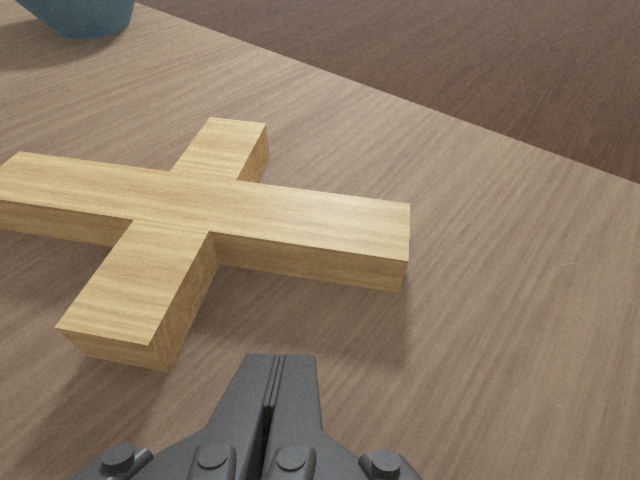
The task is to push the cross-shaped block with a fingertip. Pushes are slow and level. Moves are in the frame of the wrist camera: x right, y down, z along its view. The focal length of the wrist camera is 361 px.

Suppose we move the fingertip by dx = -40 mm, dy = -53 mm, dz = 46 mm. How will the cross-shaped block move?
It slides along with almost no turn.

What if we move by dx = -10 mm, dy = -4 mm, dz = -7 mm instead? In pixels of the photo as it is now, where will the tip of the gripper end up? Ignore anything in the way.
(236, 384)

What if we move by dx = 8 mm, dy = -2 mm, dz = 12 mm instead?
(310, 364)

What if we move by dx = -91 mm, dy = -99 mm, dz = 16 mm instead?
(0, 56)

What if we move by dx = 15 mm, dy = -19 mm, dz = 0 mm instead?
(335, 319)
